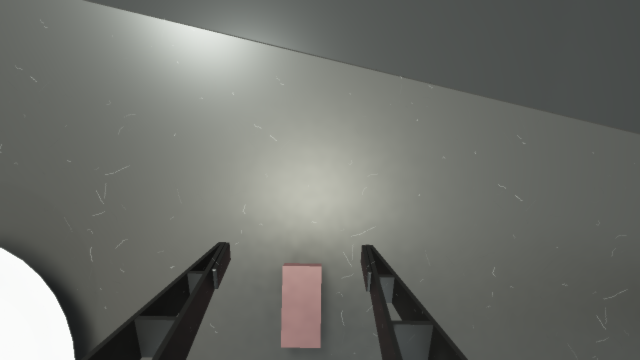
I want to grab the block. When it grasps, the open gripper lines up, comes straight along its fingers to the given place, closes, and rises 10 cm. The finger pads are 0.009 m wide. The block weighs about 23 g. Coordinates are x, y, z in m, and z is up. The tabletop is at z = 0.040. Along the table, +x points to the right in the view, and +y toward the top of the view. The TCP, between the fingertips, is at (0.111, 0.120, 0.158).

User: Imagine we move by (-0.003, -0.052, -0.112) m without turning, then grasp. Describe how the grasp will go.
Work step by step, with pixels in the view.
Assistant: Open fingertips: (260, 303) and (339, 304)
Their height above the table: 0.006 m
Way in: clear.
The fingers overlap it by 0.012 m from their tips.
Width at the pads: 0.028 m
Once gripped, the pads press on it head-on.
Weight: about 23 g
Center of mass: (301, 303)
The pads can hold that.
Answer: It's held firmly, and lifts cleanly.
